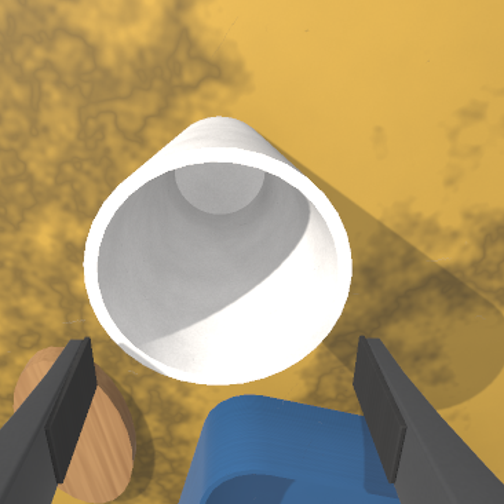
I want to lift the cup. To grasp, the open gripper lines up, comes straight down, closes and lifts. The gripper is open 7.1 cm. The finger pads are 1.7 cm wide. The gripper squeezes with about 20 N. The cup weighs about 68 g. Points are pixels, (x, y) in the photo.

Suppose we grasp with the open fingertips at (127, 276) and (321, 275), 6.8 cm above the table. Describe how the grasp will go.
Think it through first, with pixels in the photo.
Way in: clear.
The fingers overlap it by 4.3 cm from their tips.
Width at the pads: 6.1 cm
Once gripped, the pads press on it about 20° from head-on.
Weight: about 68 g
Center of mass: (218, 207), 2.3 cm horizontally from the middle of where it's gripped
The pads can hold that.
Answer: It's held firmly, and lifts cleanly.
